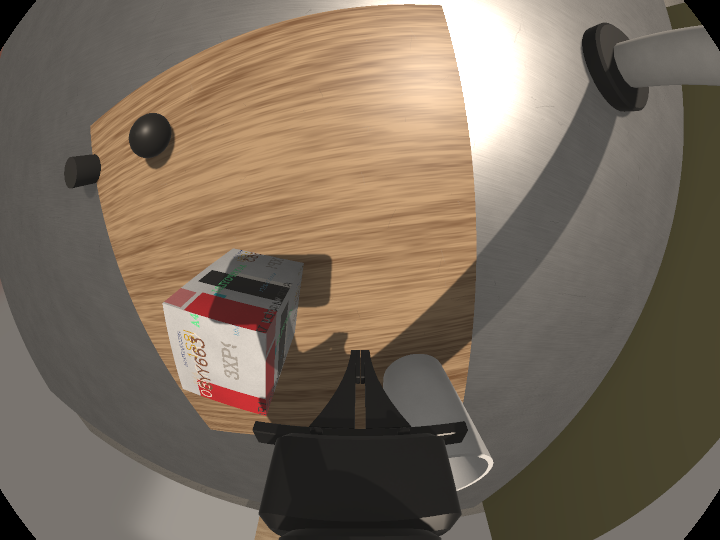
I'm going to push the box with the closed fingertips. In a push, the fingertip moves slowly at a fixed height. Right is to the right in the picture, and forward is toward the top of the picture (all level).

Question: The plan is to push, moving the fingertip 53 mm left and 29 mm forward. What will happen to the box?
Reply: It slides, and turns counterclockwise by about 25° (seen from above).

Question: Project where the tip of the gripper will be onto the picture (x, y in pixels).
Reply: (264, 308)

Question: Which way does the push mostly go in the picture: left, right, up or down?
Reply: left

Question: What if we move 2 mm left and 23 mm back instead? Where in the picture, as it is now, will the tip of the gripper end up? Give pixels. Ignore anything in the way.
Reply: (357, 379)

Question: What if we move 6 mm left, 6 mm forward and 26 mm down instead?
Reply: (350, 321)

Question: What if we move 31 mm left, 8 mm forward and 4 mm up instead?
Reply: (304, 345)
